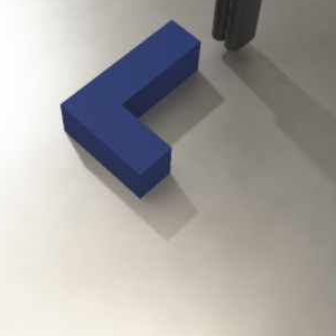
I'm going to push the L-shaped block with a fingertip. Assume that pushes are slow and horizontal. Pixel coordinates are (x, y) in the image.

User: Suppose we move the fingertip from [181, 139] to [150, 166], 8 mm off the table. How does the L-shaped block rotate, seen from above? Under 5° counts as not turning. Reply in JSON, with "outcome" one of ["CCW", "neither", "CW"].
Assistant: {"outcome": "CW"}
